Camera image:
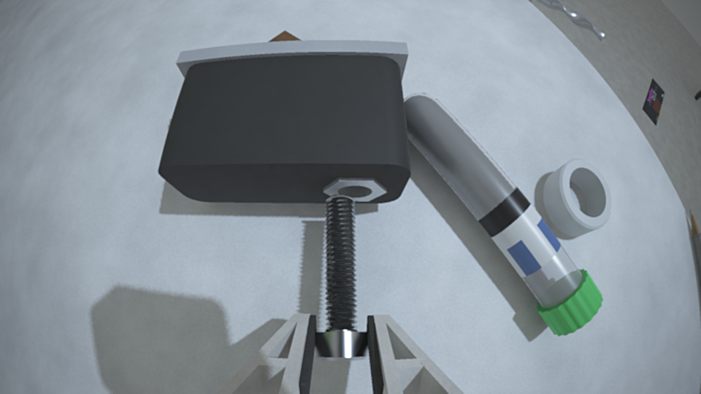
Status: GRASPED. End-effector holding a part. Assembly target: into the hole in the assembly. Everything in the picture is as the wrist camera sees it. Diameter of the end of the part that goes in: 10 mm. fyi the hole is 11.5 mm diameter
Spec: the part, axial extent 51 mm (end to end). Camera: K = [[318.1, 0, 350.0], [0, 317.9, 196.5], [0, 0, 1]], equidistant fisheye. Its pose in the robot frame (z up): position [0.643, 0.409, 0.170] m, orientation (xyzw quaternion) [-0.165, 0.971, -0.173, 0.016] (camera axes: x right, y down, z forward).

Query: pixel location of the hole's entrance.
(355, 192)
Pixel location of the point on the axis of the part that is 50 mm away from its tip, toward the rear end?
(341, 354)
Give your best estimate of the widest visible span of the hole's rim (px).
34 px
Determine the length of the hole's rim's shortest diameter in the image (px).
12 px
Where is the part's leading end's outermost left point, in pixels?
(326, 200)
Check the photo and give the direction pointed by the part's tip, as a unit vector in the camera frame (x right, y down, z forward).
[-0.02, -0.90, 0.44]
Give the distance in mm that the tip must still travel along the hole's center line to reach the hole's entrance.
2 mm
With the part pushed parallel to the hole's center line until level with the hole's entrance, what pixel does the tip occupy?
(340, 194)
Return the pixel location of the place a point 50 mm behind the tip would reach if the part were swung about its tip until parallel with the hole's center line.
(339, 353)
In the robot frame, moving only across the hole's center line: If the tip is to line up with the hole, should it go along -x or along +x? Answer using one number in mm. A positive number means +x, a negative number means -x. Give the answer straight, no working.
-5
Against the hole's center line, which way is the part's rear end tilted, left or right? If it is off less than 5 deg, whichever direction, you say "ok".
ok
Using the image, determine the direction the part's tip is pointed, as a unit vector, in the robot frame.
[0.34, -0.94, -0.10]
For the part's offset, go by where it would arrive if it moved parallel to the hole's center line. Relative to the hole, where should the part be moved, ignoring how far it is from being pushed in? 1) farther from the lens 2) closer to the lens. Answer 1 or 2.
2
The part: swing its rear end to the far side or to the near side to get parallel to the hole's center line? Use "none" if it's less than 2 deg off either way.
far side
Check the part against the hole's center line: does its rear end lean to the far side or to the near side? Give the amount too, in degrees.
near side, 6 deg
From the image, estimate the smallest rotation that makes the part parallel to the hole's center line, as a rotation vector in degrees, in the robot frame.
[-6, -2, -1]
